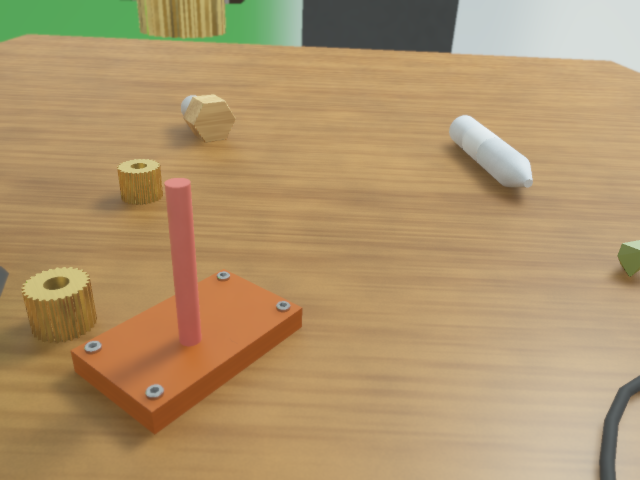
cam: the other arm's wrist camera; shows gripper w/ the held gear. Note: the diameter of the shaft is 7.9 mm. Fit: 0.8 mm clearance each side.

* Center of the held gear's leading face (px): [183, 31]
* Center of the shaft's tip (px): [177, 182]
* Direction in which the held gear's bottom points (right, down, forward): [-0.04, 0.88, 0.47]
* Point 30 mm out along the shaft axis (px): [169, 85]
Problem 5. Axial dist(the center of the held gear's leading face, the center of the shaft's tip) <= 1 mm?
No
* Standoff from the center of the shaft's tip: 43.7 mm
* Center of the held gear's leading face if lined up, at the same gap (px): [165, 35]
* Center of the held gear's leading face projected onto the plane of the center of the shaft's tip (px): [193, 172]
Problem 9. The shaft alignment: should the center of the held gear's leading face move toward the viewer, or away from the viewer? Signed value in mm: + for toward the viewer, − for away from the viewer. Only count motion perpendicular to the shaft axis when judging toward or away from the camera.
7.9
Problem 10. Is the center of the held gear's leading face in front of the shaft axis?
No
